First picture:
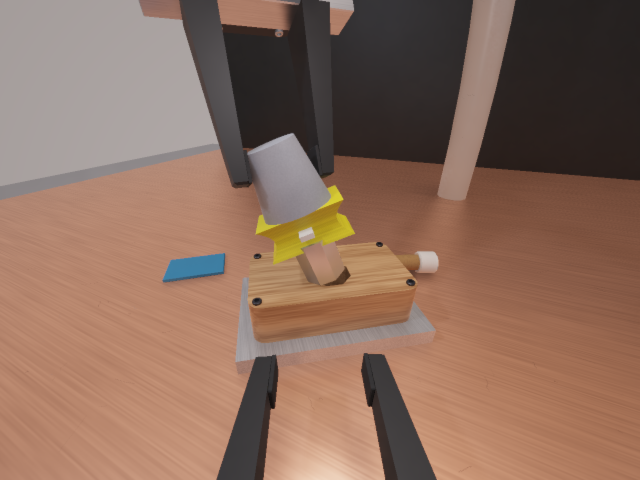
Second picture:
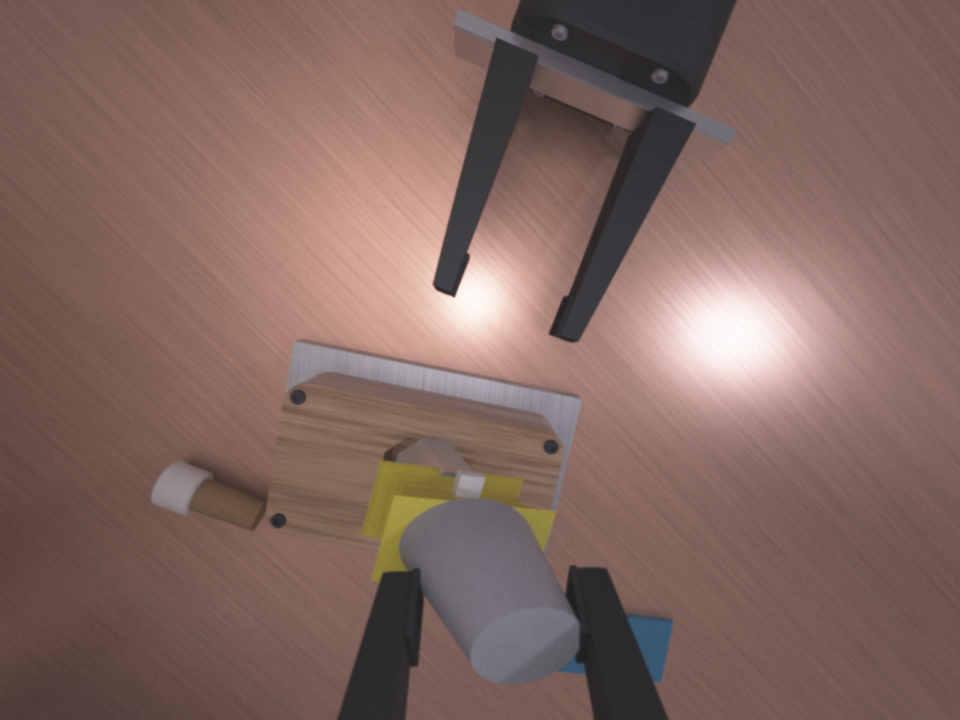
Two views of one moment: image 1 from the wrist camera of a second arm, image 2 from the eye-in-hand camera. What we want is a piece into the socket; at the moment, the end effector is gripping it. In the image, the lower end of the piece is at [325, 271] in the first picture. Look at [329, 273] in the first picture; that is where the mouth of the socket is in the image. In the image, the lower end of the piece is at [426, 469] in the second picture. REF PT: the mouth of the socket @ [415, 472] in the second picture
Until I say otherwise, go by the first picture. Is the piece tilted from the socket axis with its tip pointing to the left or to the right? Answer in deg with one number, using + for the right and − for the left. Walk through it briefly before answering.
Tip at [325, 271]
50 mm back along its center line: [296, 205]
If it were straight, that would be at [327, 198]
The difference has a component of 31.3 px to the left
At about 1.79 px/mm, that's 31.3 / 1.79 = 17.5 mm
Its rear end leans asin(17.5 / 50) = 20° that way, so its tip points to the right
Answer: 20

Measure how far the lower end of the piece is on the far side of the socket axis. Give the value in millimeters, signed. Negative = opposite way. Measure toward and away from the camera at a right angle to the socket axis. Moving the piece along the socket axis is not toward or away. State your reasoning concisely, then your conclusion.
The first picture: tip at [325, 271], socket at [329, 273]
The second picture: tip at [426, 469], socket at [415, 472]
Let g be the gap along the axis, d the offset away from the first picture's camera, and s the offset to the right in the first picture
s ≈ -2.8 mm
In the first picture it looks 1.0 mm out along the axis: 0.81 g + 0.59 d + 0.01 s = 1.0
In the second picture it looks -2.0 mm out along the axis: 0.38 g + 0.92 d - 0.12 s = -2.0
Solving: g = 4.5 mm, d = -4.4 mm
Answer: -4.4

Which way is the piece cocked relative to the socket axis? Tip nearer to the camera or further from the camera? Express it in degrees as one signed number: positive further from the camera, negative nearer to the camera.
4

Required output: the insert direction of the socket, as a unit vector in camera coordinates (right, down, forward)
[0.00, 0.87, 0.49]

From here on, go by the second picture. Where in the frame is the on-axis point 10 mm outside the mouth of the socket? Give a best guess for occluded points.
[412, 482]

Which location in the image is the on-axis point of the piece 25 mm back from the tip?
[445, 503]

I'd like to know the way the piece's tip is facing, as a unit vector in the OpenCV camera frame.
[-0.35, -0.21, 0.91]

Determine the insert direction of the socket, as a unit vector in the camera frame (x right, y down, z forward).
[-0.01, -0.13, 0.99]

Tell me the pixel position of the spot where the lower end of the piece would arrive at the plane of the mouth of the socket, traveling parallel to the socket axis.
[427, 465]

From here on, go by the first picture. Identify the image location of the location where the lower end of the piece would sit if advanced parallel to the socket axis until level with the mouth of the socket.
[325, 276]

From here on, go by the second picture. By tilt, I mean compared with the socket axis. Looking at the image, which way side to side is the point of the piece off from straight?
Left

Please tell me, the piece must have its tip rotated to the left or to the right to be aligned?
To the right.
